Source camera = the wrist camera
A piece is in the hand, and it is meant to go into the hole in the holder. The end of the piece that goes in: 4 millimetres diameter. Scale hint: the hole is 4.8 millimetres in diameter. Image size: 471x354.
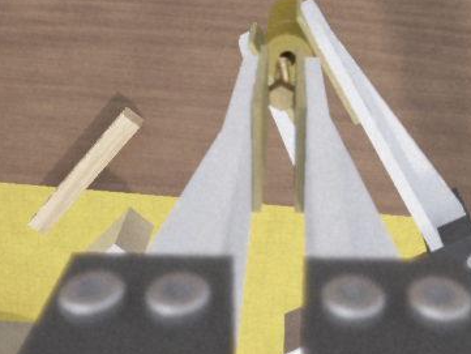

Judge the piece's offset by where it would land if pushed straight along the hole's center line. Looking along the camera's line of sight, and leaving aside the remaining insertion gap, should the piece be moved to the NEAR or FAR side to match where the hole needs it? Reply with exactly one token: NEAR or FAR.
FAR
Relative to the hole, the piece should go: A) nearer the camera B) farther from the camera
B
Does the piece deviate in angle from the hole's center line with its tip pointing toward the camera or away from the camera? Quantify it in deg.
Toward, 3°
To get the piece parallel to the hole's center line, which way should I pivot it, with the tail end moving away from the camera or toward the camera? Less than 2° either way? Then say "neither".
Toward
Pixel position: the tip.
[282, 63]
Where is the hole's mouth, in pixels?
[287, 58]
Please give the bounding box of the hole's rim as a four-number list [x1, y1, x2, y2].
[278, 50, 296, 67]
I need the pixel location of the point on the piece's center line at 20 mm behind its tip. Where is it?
[281, 95]
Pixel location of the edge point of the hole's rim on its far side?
[287, 67]
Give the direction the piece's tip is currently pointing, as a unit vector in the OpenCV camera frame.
[0.01, -0.42, 0.91]
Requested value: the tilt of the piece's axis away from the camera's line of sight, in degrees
22°
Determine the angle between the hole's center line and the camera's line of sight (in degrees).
18°
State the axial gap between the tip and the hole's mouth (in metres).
0.010 m
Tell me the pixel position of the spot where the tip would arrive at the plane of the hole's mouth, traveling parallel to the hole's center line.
[283, 51]
